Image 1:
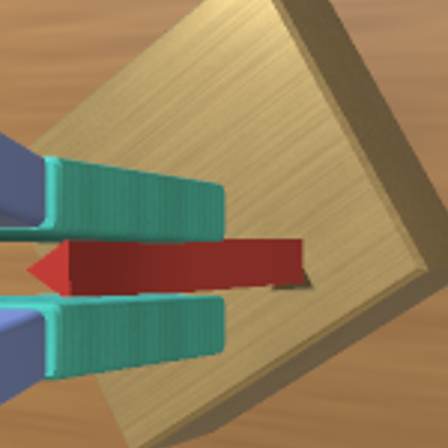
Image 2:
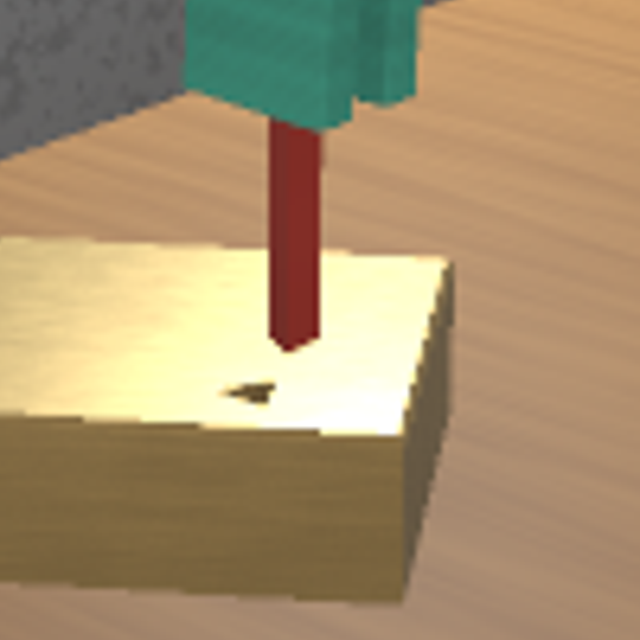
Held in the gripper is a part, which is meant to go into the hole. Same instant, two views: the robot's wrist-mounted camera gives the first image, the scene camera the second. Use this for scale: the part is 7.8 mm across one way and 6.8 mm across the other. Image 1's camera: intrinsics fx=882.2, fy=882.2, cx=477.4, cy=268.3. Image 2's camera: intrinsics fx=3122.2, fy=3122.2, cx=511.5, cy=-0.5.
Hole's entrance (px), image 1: (292, 276)
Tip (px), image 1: (291, 261)
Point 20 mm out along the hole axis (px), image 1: (228, 281)
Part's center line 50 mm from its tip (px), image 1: (81, 269)
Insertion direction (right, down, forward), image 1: [0.34, -0.03, 0.94]
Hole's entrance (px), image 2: (251, 392)
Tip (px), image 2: (291, 343)
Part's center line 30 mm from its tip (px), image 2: (293, 155)
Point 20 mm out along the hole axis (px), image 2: (251, 269)
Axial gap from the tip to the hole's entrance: 8.4 mm
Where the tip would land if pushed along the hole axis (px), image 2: (291, 394)
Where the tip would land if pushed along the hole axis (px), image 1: (315, 260)
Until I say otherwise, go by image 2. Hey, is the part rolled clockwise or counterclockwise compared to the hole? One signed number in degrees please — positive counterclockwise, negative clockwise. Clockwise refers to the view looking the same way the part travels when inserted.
-30
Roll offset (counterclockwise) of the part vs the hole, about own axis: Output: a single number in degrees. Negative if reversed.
-30
